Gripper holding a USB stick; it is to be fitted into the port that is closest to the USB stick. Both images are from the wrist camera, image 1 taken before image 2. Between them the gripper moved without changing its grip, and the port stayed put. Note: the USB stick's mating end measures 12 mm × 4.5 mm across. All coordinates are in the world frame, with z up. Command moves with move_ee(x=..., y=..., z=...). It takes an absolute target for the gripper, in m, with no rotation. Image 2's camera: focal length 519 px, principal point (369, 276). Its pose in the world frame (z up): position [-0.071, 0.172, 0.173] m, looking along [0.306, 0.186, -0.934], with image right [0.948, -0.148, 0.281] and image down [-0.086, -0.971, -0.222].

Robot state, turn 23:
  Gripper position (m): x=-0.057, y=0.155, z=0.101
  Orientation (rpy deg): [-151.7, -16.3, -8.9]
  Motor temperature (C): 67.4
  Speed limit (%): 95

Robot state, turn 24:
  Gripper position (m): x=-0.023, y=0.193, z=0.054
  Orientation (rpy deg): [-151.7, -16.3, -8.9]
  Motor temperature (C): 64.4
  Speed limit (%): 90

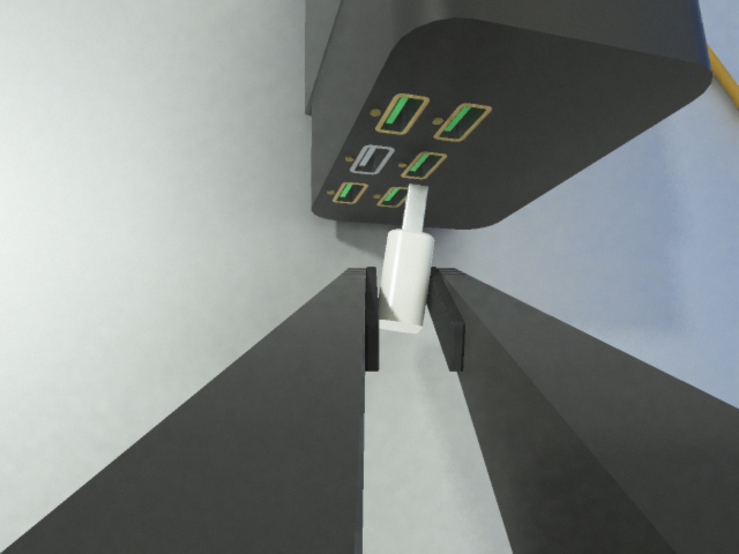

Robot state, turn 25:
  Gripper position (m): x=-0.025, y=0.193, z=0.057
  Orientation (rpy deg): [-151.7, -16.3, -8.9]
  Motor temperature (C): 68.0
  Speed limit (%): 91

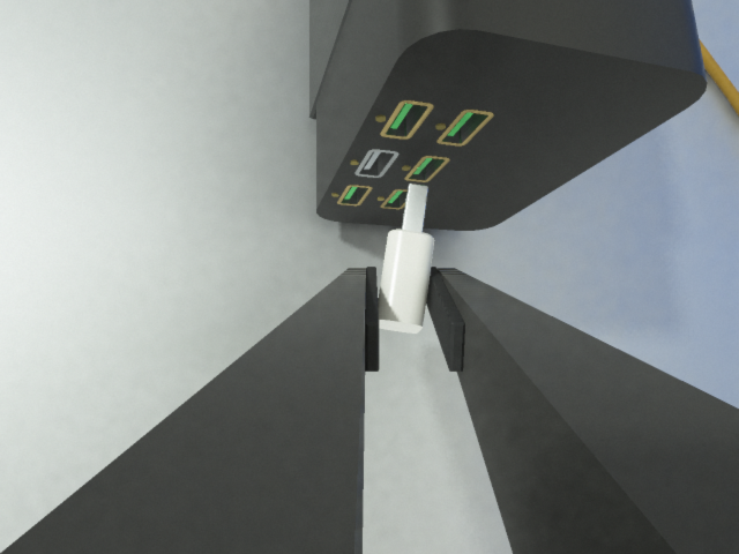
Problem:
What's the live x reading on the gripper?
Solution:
-0.025 m
